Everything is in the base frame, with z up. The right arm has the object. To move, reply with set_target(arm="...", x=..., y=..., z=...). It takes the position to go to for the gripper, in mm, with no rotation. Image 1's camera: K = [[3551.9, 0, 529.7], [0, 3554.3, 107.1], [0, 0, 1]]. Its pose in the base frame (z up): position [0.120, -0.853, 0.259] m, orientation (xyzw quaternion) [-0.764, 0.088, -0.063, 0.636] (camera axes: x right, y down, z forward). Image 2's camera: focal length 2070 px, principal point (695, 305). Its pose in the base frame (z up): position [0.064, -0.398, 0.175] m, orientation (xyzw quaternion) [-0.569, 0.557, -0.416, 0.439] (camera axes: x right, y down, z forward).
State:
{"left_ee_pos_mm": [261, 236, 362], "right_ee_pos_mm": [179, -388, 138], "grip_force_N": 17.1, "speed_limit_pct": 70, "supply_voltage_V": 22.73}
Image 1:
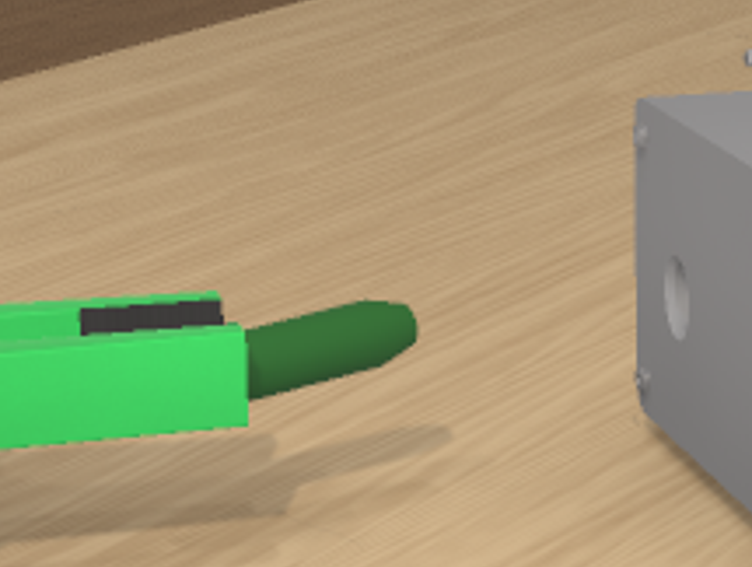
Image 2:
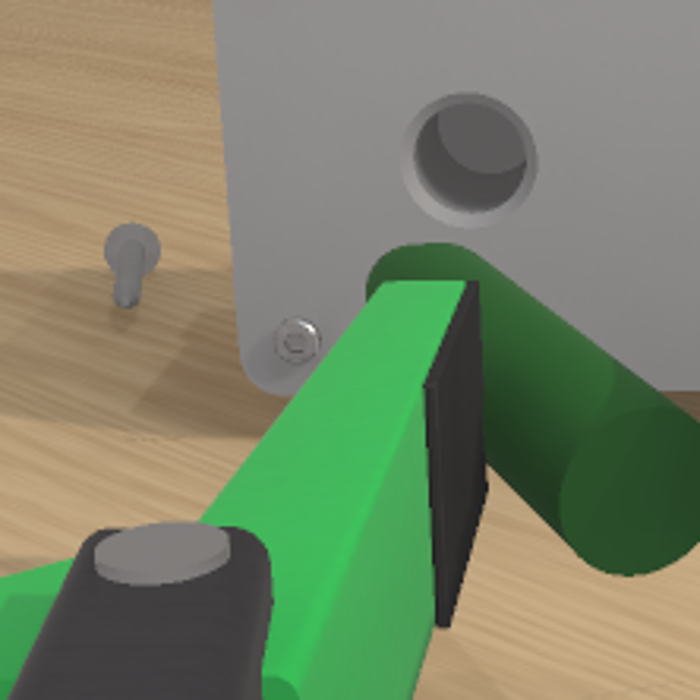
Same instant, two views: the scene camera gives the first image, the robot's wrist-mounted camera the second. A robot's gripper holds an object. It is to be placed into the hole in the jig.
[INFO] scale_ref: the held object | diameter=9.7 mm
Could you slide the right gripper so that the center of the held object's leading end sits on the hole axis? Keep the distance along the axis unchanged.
set_target(arm="right", x=179, y=-388, z=139)
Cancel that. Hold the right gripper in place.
set_target(arm="right", x=179, y=-388, z=138)
